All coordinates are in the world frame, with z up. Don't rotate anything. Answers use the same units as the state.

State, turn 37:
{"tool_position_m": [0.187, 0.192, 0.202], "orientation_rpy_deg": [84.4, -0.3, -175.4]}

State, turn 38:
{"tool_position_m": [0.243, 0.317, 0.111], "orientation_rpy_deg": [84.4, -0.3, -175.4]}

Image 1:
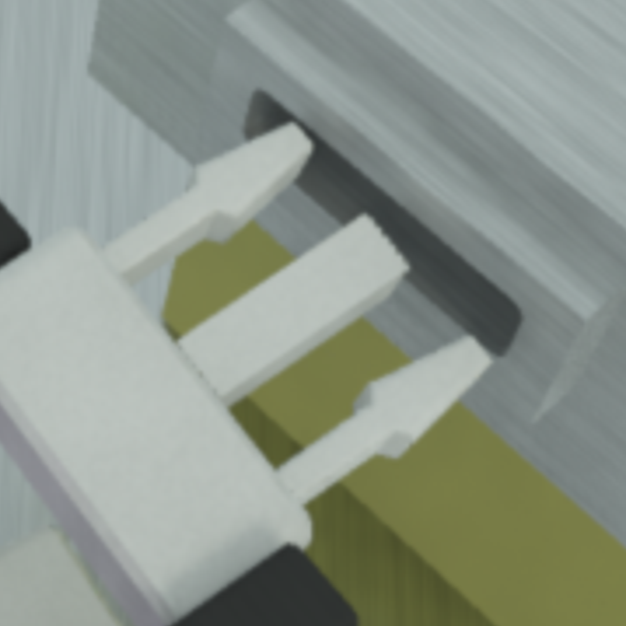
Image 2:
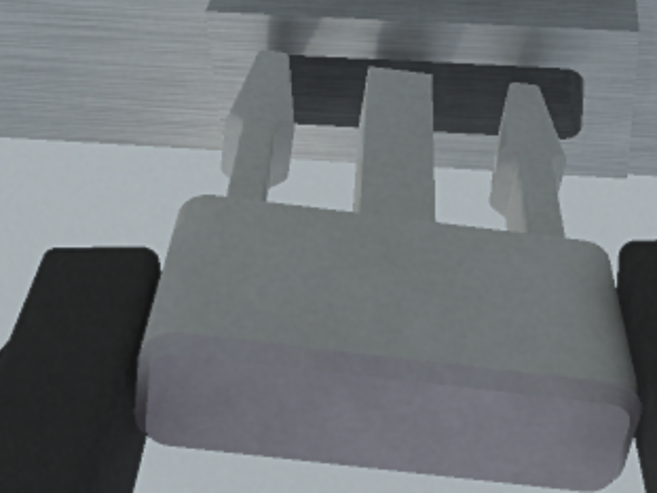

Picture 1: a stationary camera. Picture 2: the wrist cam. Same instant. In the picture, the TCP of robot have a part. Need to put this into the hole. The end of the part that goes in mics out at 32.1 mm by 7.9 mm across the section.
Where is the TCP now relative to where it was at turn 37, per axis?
[0.056, 0.125, -0.091]
